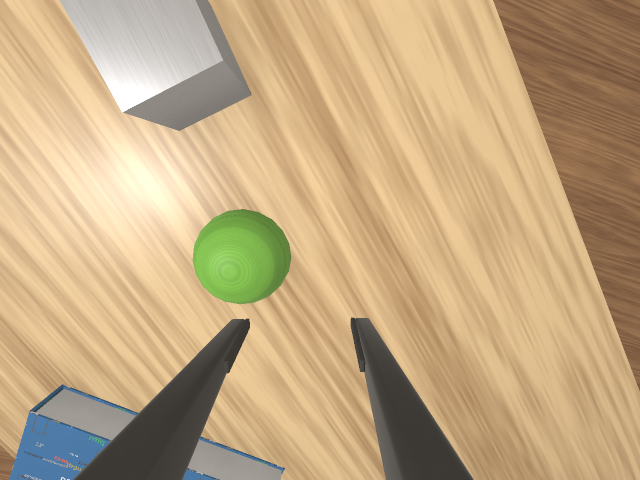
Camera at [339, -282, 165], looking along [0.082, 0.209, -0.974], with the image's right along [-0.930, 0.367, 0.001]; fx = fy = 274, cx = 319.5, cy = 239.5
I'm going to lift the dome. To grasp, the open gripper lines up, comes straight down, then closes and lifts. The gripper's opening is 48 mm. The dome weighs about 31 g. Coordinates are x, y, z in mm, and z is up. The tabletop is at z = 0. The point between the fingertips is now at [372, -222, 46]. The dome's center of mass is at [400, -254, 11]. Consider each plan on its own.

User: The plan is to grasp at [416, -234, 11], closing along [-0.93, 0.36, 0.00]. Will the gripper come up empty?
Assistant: Yes.

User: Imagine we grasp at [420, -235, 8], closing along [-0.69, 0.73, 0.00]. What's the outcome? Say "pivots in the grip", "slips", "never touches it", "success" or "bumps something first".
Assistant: slips
